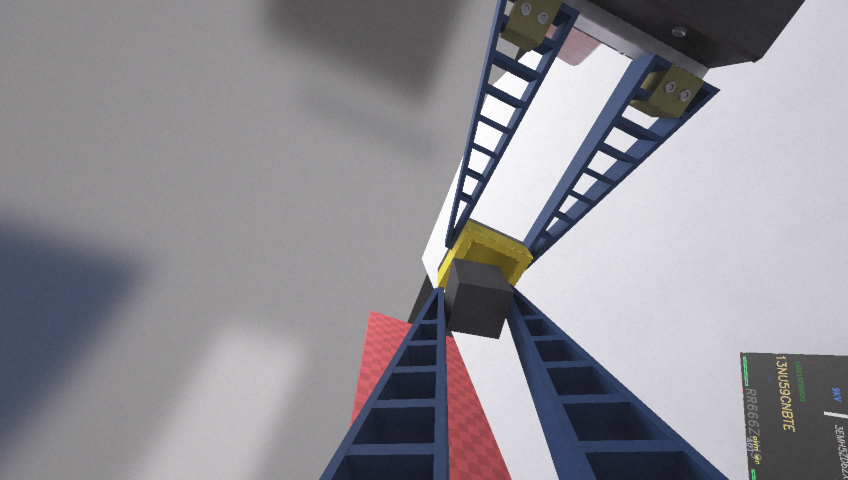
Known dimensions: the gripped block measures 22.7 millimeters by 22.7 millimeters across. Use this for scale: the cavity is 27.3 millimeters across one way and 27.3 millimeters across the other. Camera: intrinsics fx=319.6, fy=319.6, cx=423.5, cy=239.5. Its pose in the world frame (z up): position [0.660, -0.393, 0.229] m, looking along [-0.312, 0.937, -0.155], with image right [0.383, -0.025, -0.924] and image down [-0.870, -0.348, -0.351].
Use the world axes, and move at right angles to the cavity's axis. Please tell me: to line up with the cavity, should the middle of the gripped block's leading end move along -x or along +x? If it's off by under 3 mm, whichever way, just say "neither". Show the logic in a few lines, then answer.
Move right ≈ 7.8 mm, along [0.61, -0.07, -0.79]
Move to the far side ≈ 4.0 mm, along [-0.79, -0.02, -0.61]
x: 7.8 × 0.61 + 4.0 × -0.79 = 1.6 mm
Answer: neither
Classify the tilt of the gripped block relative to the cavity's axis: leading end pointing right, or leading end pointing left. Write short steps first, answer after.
Leading end at (470, 282)
20 mm back along its center line: (476, 303)
If it were straight, that would be at (474, 304)
The difference has a component of 2.4 px right
At about 2.33 px/mm, that's 2.4 / 2.33 = 1.0 mm
Its tail end leans asin(1.0 / 20) = 3° that way, so its leading end points left
Answer: Left
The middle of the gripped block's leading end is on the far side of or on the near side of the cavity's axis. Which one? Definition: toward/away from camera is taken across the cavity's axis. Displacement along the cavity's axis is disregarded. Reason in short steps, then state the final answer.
Leading end at (470, 282), cavity at (484, 273)
Gap along the axis ≈ 14.7 mm
Pushed straight in, it lands at (468, 269)
Its miss has a component of 6.7 px to the near side
Scale that way ≈ 1.69 px/mm
Offset = 6.7 / 1.69 = 4.0 mm
Answer: Near side
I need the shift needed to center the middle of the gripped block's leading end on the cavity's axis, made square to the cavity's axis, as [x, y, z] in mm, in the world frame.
[1.7, -0.6, -8.6]
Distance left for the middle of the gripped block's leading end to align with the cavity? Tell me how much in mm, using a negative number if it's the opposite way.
-7.8
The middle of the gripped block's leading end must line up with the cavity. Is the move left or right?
Right
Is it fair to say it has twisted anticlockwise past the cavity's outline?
Yes
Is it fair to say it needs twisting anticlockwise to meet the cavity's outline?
No
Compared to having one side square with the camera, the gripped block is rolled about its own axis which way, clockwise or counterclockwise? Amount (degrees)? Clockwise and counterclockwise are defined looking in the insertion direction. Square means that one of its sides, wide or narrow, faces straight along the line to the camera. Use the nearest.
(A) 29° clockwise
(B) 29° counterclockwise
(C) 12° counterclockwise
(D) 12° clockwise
A
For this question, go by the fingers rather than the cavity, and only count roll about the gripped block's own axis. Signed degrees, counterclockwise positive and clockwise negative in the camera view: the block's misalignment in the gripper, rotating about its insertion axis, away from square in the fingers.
-16°
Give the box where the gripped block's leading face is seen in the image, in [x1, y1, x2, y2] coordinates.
[443, 257, 499, 306]
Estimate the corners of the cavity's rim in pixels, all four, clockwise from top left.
(473, 241), (519, 262), (494, 302), (449, 283)
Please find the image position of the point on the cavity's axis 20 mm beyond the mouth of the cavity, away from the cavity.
(489, 291)
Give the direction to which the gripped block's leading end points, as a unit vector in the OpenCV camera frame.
[0.00, -0.31, 0.95]
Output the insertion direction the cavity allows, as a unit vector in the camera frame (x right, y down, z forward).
[0.05, -0.35, 0.94]
